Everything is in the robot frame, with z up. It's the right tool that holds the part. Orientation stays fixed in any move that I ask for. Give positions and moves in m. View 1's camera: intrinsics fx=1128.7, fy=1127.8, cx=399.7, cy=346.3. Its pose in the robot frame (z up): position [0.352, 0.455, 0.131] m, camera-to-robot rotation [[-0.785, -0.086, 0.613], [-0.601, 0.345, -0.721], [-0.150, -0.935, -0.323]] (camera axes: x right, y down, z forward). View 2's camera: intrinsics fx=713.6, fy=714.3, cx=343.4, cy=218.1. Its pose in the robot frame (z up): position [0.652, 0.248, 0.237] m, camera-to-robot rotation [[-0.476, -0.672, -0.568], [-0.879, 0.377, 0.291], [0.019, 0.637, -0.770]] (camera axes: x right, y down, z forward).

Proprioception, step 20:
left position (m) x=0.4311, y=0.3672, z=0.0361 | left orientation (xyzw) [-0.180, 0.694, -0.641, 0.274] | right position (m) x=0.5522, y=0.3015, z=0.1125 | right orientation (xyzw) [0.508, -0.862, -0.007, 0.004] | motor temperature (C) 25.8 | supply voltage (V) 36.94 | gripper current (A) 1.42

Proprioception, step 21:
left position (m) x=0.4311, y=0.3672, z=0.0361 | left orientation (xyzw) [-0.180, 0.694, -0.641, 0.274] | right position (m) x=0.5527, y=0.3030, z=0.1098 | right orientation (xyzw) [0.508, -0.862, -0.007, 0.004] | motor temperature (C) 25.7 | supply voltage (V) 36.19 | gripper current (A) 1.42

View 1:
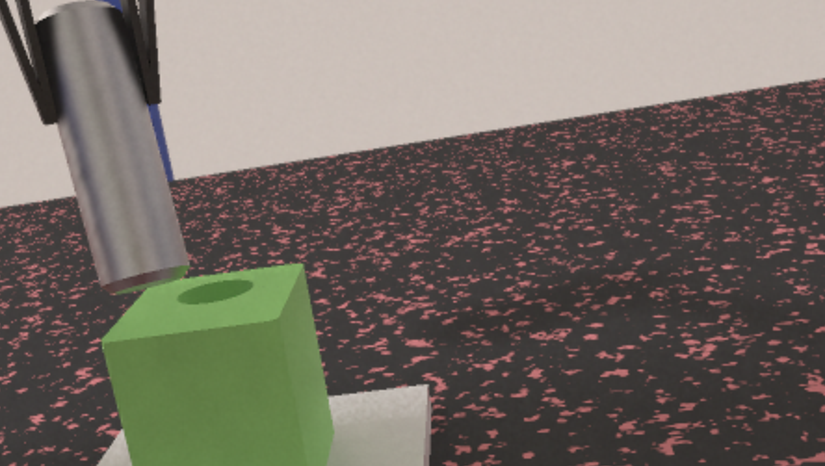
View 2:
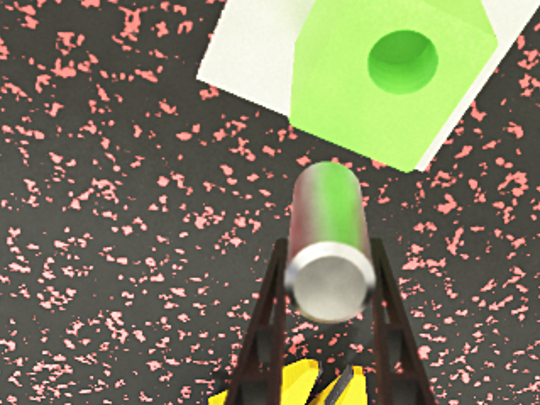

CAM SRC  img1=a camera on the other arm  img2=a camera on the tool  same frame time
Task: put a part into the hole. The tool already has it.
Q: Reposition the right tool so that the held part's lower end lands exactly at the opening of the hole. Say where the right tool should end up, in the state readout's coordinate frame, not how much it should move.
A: x=0.5719, y=0.2687, z=0.0961

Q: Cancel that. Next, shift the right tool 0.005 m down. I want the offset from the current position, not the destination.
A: x=0.0000, y=0.0000, z=-0.0050

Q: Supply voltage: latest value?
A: 36.19 V
